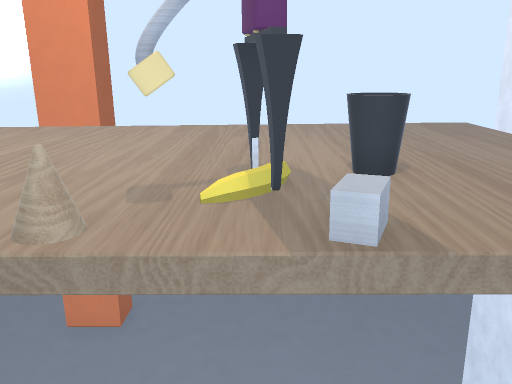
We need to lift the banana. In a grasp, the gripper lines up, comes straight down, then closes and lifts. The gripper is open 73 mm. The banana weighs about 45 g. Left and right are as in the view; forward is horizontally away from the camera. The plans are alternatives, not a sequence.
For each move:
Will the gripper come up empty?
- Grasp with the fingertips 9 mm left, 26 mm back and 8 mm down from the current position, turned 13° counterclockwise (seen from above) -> No.
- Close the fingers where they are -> Yes.
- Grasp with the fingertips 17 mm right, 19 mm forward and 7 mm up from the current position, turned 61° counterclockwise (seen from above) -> Yes.
